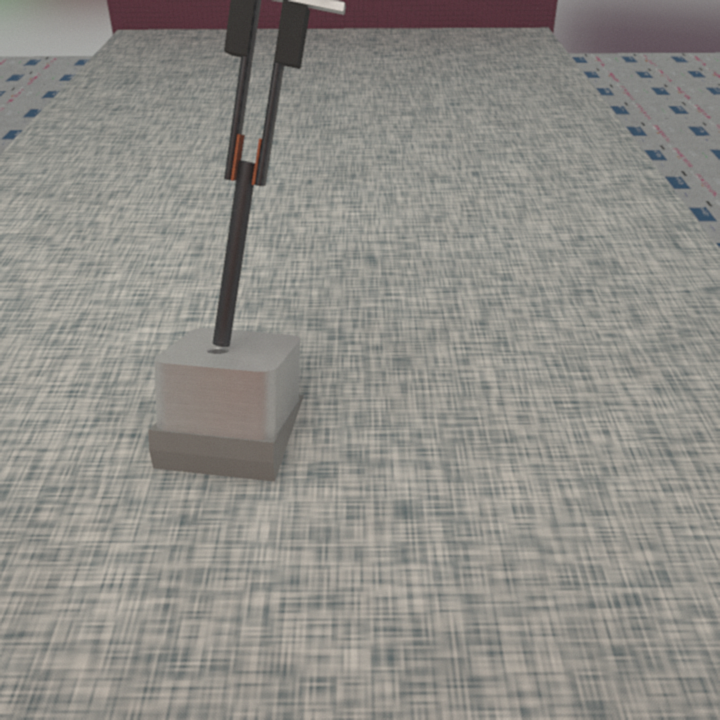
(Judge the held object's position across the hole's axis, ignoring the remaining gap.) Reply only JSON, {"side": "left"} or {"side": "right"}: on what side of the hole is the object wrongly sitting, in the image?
{"side": "right"}
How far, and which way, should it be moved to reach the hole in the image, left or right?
3 mm left
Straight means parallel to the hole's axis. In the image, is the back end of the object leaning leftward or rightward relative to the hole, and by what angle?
Rightward, 8°
